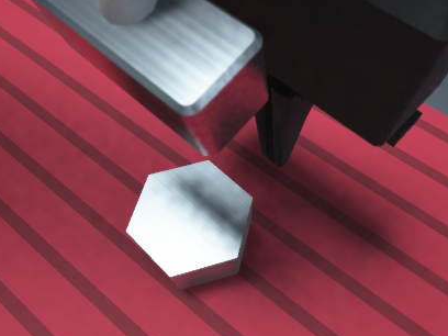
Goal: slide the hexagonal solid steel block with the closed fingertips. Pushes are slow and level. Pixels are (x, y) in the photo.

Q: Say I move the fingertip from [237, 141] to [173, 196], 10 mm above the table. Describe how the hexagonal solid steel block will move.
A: It slides, and turns counterclockwise by about 30° (seen from above).
